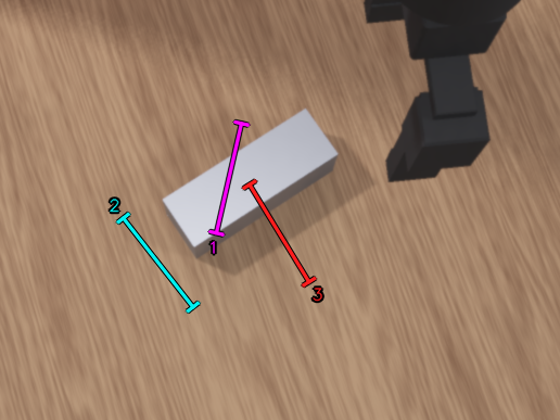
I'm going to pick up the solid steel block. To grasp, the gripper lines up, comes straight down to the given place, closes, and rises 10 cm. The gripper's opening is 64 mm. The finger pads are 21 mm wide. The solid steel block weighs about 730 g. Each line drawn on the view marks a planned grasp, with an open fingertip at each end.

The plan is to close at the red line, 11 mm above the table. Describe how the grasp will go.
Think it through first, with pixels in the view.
Open fingertips: (249, 184) and (309, 281)
Way in: a finger hits the solid steel block at (265, 164).
Answer: A finger hits the solid steel block on the way in.
